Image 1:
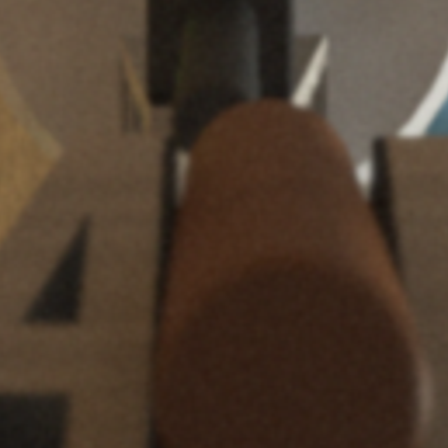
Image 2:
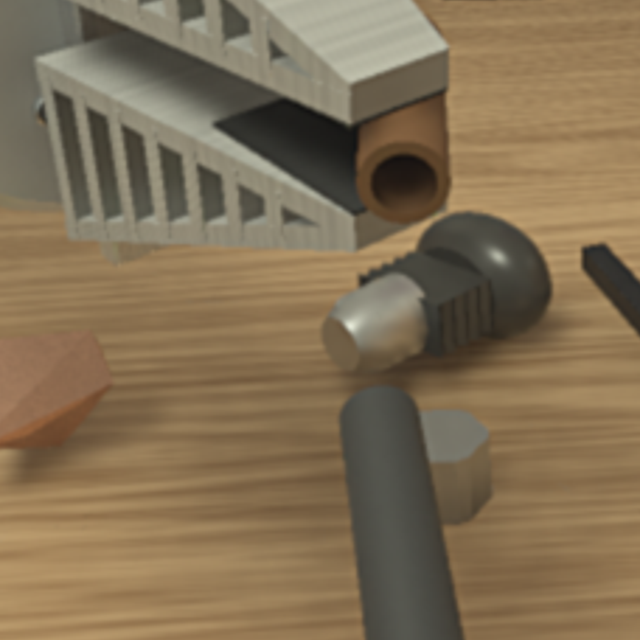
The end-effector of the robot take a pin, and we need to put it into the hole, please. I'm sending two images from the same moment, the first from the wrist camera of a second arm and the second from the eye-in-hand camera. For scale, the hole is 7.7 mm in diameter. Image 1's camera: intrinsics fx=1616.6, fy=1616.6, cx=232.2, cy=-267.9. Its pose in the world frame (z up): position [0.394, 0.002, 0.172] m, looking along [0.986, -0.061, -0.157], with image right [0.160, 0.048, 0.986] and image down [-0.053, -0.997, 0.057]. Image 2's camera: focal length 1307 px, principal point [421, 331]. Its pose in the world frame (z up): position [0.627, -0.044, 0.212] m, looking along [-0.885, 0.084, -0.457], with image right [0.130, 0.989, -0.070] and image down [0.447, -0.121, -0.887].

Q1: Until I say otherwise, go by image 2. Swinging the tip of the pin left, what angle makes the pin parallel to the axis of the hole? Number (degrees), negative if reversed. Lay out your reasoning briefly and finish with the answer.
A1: Tip at [378, 414]
20 mm back along its center line: [404, 574]
If it were straight, that would be at [374, 577]
The difference has a component of 29.5 px right
At about 12.7 px/mm, that's 29.5 / 12.7 = 2.3 mm
Its rear end leans asin(2.3 / 20) = 7° that way, so its tip points left
Answer: -7
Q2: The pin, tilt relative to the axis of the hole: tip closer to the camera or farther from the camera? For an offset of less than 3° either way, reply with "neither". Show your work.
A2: Tip at [378, 414]
20 mm back along its center line: [404, 574]
If it were straight, that would be at [374, 577]
The difference has a component of 1.6 px closer to the camera
At about 8.87 px/mm, that's 1.6 / 8.87 = 0.2 mm
Its rear end leans asin(0.2 / 20) = 1° that way, so its tip points farther from the camera
Answer: neither
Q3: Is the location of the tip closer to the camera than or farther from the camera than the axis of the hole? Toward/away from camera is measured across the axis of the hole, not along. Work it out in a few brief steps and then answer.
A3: Tip at [378, 414], hole at [404, 183]
Gap along the axis ≈ 35.8 mm
Pushed straight in, it lands at [383, 212]
Its miss has a component of 29.6 px farther from the camera
Scale that way ≈ 7.73 px/mm
Offset = 29.6 / 7.73 = 3.8 mm
Answer: farther
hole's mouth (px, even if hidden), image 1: [269, 186]
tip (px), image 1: [214, 124]
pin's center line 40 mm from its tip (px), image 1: [221, 16]
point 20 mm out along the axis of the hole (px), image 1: [263, 129]
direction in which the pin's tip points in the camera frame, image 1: [-0.01, 0.05, -1.00]
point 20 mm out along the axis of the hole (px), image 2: [404, 283]
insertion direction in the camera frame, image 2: [-0.01, -0.59, 0.81]
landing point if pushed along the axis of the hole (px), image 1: [208, 225]
